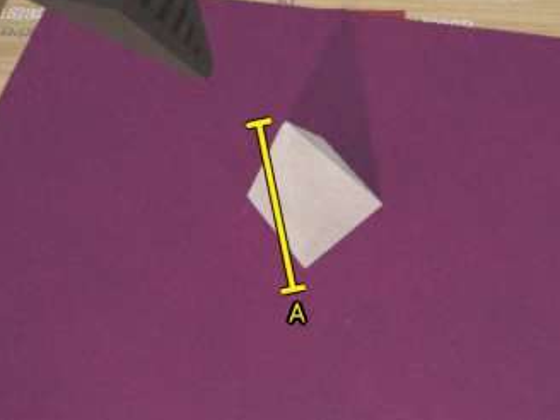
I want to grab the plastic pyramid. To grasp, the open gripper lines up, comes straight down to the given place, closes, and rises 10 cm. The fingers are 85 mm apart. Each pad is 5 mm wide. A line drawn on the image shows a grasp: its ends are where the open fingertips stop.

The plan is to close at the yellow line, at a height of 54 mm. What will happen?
A finger catches its edge, and pushes it aside.
